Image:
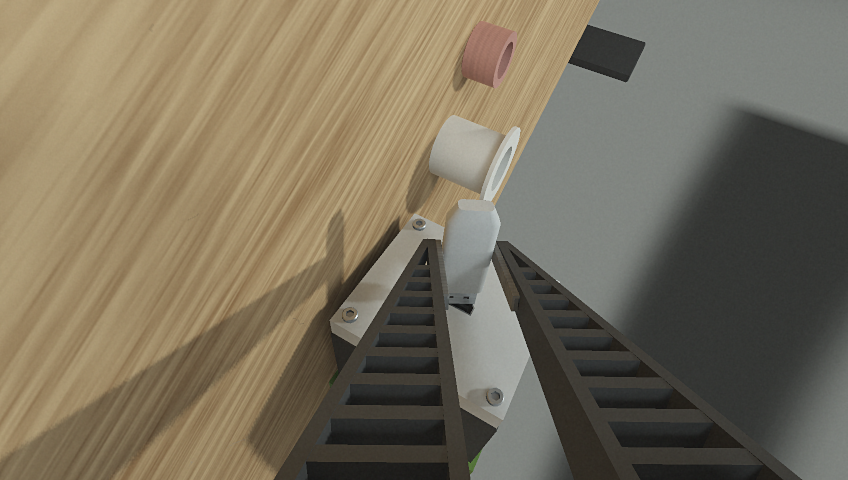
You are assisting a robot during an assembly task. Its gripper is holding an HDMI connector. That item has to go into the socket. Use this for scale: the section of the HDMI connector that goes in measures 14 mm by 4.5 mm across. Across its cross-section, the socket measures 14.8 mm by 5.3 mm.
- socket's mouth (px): [456, 300]
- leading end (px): [456, 299]
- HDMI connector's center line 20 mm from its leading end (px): [463, 265]
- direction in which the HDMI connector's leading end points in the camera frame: [-0.08, 0.72, 0.69]
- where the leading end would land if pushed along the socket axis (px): [456, 300]

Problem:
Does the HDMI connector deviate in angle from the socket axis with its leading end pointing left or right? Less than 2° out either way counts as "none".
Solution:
right

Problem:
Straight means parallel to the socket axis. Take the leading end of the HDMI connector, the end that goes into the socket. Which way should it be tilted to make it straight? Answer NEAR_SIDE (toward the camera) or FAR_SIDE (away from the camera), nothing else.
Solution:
FAR_SIDE

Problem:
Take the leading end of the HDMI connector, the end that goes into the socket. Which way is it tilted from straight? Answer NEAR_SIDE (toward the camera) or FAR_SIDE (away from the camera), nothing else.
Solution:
NEAR_SIDE

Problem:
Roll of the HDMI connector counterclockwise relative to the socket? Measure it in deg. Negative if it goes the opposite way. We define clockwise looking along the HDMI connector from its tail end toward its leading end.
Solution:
29

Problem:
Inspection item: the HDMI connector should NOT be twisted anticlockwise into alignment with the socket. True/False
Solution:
True

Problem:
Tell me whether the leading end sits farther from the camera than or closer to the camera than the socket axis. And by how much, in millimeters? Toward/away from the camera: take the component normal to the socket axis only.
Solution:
0.3 mm farther
